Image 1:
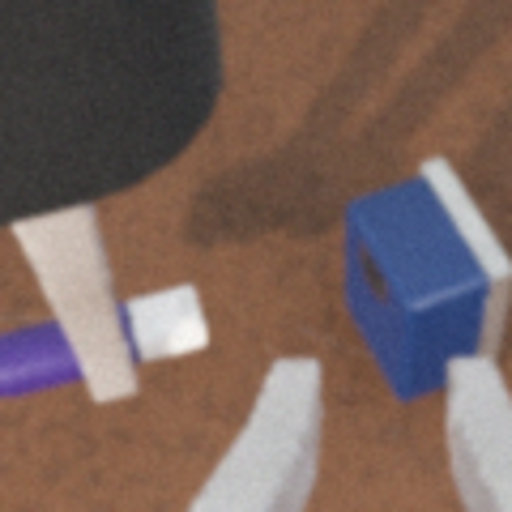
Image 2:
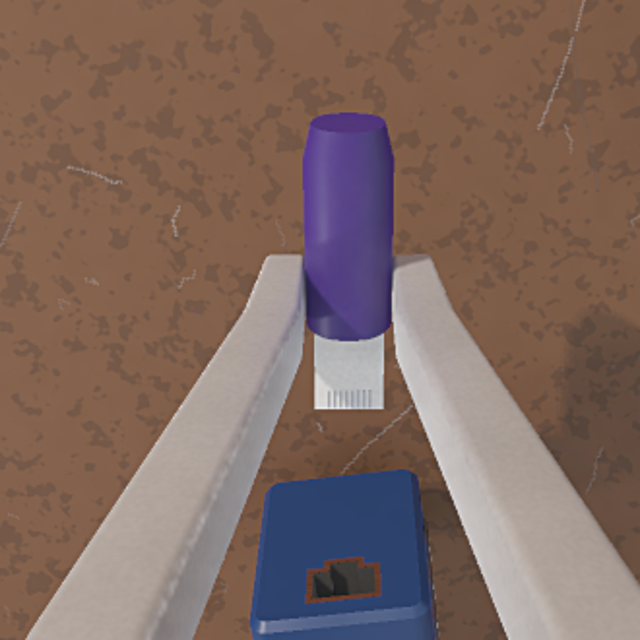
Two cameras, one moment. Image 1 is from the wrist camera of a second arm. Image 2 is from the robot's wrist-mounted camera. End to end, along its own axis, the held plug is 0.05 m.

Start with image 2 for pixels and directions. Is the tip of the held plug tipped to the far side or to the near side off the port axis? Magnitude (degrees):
1 degree to the far side

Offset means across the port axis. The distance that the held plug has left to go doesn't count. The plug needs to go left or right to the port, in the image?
Left

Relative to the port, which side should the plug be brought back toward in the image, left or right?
Left

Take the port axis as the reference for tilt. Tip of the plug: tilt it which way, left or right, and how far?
7° to the right

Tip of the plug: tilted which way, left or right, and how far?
7° to the left

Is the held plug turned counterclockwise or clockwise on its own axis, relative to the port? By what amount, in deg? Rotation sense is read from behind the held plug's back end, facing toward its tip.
0 degrees
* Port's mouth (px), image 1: x=373, y=273
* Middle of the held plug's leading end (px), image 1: x=199, y=314
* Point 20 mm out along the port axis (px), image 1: x=291, y=304
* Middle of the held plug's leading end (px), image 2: x=349, y=399
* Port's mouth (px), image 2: x=343, y=582
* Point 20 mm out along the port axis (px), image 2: x=328, y=497
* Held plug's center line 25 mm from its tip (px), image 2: x=348, y=270
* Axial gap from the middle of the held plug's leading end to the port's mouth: 39.8 mm
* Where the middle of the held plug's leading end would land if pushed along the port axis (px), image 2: x=376, y=577
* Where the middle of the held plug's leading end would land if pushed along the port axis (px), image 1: x=361, y=253

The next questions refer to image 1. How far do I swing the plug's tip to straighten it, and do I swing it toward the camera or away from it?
4°, away from the camera

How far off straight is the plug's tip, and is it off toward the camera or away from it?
4°, toward the camera

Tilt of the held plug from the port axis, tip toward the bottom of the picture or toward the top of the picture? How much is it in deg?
6 degrees down
